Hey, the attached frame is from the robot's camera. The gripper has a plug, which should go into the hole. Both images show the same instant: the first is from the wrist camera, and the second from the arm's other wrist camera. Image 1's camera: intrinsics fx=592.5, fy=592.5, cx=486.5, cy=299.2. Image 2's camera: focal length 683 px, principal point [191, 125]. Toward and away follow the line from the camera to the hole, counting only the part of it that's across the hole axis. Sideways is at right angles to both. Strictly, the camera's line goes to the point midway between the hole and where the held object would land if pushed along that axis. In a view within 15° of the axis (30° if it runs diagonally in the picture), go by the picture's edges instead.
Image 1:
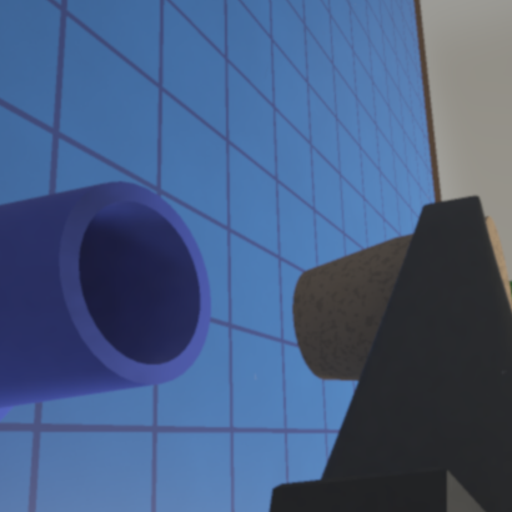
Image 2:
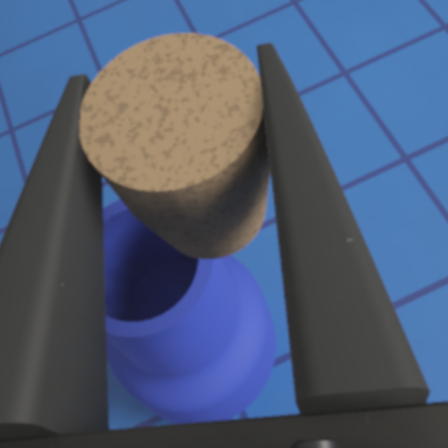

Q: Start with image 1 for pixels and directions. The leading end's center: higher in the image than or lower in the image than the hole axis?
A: Lower
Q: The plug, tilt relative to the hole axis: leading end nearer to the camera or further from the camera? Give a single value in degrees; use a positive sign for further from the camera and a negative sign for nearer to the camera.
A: 0
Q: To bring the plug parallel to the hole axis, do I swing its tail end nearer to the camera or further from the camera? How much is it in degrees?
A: 0 degrees
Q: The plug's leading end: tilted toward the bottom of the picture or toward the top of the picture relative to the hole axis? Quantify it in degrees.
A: 0 degrees
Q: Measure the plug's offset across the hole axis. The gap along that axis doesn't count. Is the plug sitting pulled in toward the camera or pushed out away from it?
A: Pushed out away from the camera, 18 mm.
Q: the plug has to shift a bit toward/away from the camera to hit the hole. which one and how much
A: toward, 18 mm
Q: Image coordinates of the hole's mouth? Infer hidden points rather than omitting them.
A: [147, 283]
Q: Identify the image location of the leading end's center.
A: [319, 324]
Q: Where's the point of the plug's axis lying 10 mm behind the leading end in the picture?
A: [365, 317]
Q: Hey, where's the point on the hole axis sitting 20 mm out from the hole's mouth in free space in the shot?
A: [249, 264]
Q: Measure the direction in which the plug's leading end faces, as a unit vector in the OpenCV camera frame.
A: [-0.98, 0.16, 0.14]
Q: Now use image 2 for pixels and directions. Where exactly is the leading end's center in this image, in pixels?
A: [211, 208]
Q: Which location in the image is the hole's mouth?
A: [138, 261]
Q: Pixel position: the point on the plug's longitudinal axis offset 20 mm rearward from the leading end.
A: [192, 161]
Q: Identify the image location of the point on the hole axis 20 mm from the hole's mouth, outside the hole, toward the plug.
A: [114, 227]
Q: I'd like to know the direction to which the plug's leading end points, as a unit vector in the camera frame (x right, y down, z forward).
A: [0.21, 0.53, 0.82]
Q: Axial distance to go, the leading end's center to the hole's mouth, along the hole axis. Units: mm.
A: 23 mm
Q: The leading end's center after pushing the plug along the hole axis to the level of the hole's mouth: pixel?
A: [229, 249]
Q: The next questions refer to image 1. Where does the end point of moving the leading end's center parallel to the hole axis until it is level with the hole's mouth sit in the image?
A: [219, 340]
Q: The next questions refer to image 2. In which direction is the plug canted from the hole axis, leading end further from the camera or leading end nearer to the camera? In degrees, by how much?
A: 0 degrees
